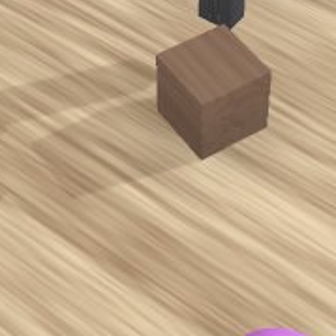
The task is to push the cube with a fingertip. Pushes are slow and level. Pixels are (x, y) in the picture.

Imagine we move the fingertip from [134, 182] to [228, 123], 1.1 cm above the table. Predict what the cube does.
It slides, and turns counterclockwise by about 35° (seen from above).
